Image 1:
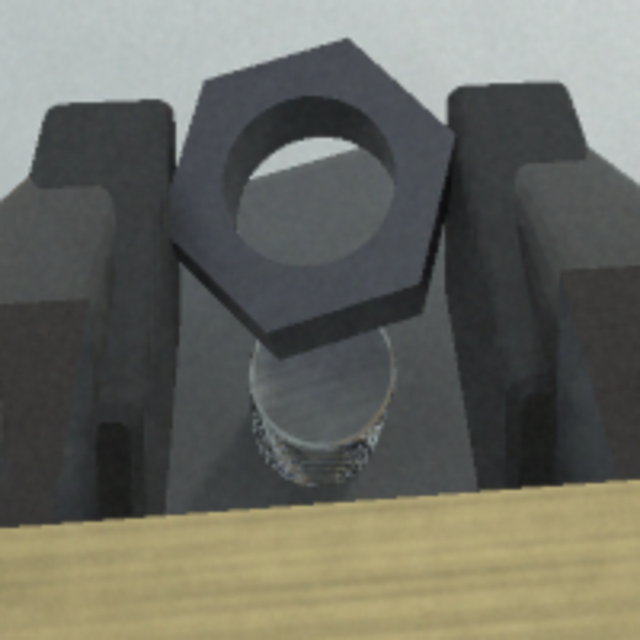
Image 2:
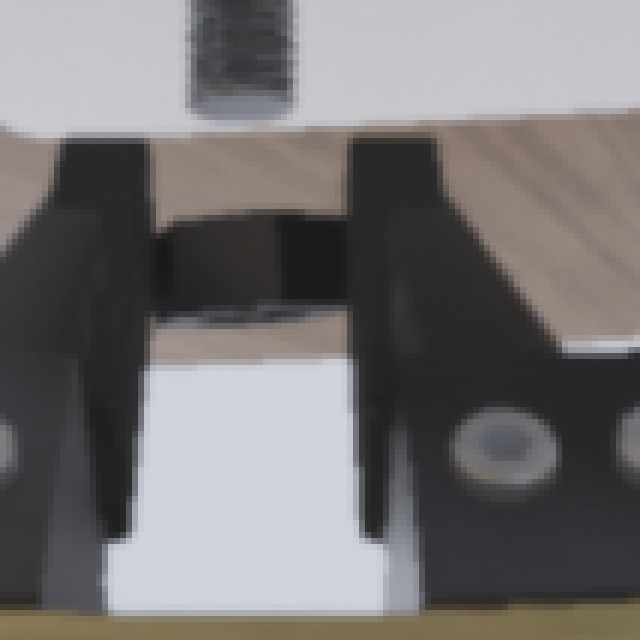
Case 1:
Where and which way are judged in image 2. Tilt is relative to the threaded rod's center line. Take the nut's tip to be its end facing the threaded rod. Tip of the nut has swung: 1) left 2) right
1
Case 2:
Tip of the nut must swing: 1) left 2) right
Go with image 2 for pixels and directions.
2
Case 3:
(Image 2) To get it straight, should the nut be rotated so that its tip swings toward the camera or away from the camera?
Away from the camera
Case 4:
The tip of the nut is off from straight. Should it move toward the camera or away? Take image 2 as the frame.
away
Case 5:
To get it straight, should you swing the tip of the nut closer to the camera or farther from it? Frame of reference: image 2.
farther
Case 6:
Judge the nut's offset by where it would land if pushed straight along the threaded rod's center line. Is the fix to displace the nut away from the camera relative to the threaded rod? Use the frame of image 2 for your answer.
No
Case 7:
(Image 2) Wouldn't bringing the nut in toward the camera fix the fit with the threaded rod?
Yes
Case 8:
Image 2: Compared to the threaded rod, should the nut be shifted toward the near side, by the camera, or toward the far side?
Toward the near side, 6.6 mm.
